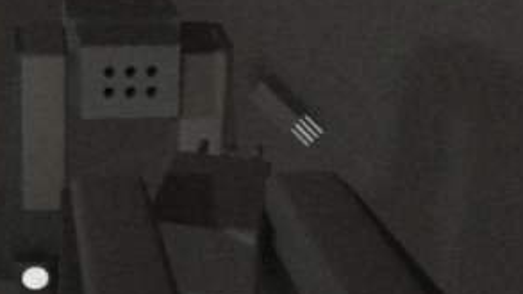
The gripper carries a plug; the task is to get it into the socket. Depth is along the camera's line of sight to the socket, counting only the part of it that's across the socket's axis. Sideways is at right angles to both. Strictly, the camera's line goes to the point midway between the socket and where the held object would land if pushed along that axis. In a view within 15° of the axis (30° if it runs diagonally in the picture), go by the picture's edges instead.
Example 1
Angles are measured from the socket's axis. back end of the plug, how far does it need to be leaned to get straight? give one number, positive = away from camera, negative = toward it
+12°

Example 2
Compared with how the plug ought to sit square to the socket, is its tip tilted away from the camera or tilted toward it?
Away from the camera

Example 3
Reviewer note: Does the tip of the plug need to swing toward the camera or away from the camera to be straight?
The tip needs to swing 12° toward the camera.

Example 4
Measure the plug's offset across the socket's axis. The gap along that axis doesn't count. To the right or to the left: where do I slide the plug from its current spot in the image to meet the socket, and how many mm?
To the left, 8.9 mm

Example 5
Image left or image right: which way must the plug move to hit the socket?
Image left

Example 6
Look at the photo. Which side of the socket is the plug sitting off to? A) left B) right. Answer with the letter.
B

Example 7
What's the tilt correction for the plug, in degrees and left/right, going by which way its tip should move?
16° left

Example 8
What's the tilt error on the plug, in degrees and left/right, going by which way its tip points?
16° right
